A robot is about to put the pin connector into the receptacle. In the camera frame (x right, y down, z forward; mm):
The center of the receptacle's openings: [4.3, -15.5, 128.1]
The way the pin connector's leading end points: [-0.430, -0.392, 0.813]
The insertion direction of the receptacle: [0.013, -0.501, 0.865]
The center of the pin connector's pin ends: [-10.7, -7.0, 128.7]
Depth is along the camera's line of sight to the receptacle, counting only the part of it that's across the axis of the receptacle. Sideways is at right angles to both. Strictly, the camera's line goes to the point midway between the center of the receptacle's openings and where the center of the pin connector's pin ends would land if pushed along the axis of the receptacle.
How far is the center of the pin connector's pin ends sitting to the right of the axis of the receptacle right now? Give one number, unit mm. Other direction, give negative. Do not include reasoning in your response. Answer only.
-14.2
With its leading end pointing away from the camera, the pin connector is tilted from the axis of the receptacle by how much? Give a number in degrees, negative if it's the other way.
+7
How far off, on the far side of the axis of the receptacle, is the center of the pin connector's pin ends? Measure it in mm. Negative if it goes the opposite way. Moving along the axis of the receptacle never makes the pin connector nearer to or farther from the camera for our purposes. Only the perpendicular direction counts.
+8.9
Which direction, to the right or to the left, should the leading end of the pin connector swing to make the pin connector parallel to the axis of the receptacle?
Right
